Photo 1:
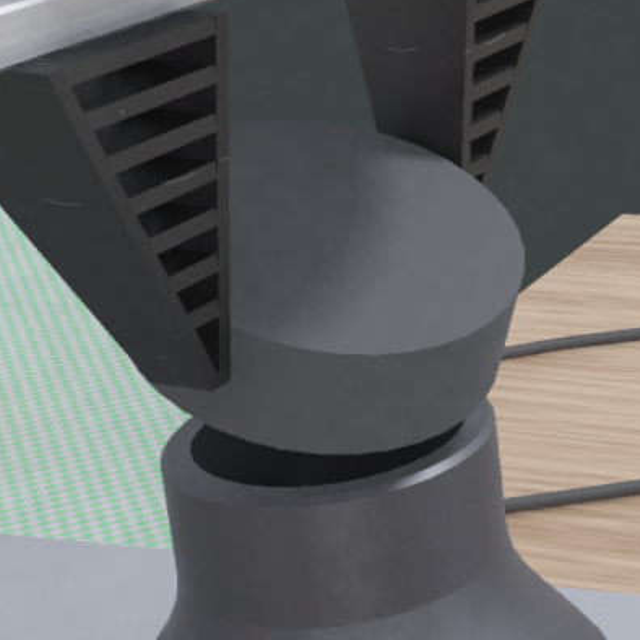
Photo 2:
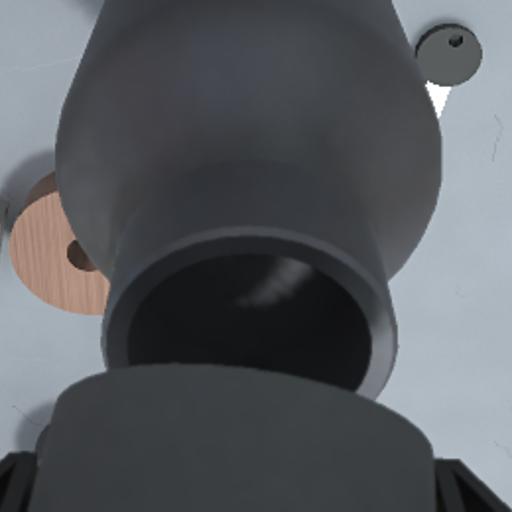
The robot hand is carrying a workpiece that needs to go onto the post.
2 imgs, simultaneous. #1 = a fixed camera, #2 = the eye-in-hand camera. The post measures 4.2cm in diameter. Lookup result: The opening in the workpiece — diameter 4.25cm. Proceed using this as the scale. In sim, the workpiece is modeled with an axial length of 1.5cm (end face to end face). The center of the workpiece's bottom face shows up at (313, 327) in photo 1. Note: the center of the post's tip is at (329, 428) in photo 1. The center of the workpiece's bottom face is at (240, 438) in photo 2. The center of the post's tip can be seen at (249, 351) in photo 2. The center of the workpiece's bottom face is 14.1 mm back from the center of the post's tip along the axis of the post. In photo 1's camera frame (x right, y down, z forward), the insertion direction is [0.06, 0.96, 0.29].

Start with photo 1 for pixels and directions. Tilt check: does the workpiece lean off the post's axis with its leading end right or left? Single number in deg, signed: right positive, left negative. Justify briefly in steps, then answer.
Leading end at (313, 327)
10 mm back along its center line: (325, 263)
If it were straight, that would be at (303, 251)
The difference has a component of 20.4 px right
At about 8.34 px/mm, that's 20.4 / 8.34 = 2.4 mm
Its rear end leans asin(2.4 / 10) = 14° that way, so its leading end points left
Final answer: -14
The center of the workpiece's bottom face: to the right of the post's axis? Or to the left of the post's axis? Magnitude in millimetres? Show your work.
Leading end at (313, 327), post at (329, 428)
Gap along the axis ≈ 14.1 mm
Pushed straight on, it lands at (326, 432)
Its miss has a component of 3.1 px left
Scale that way ≈ 8.08 px/mm
Offset = 3.1 / 8.08 = 0.4 mm
Final answer: Left, 0.4 mm
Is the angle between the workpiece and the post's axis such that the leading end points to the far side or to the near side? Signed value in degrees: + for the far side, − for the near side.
+20
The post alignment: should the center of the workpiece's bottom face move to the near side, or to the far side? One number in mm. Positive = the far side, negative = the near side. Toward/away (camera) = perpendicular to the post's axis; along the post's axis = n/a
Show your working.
Photo 1: leading end at (313, 327), post at (329, 428)
Photo 2: leading end at (240, 438), post at (249, 351)
Let g be the gap along the axis, d the offset away from photo 1's camera, and s the offset to the right in photo 1
s ≈ -0.4 mm
In photo 1 it looks 12.6 mm out along the axis: 0.92 g + 0.38 d = 12.6
In photo 2 it looks -1.1 mm across the axis (right is positive): 0.8 d + 0.6 s = -1.1
Solving: g = 14.1 mm, d = -1.1 mm
Final answer: +1.1
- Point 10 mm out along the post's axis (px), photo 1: (319, 355)
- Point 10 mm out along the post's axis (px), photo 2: (249, 409)
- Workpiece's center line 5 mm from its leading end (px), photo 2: (236, 481)
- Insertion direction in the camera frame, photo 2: [0.01, -0.42, 0.91]
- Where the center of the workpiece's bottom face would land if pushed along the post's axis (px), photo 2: (241, 353)
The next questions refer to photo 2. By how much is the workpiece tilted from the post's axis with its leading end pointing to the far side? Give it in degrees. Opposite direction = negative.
-23
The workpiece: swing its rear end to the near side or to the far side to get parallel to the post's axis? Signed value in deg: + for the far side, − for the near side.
-23
